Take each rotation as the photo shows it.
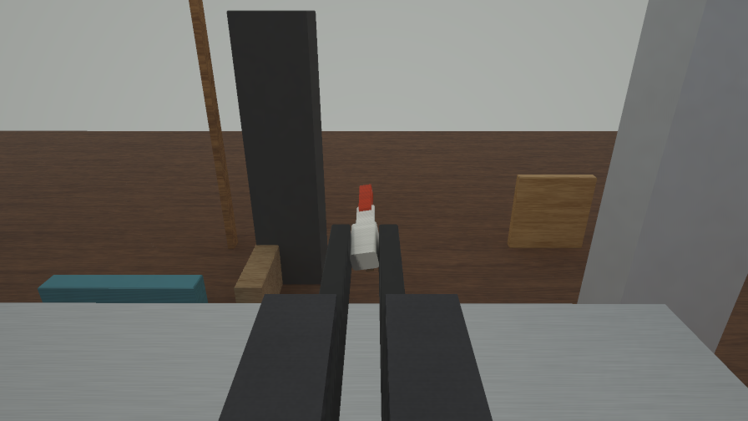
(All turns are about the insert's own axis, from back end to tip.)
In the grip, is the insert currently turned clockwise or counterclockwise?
Counterclockwise

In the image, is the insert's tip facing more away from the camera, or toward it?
Away
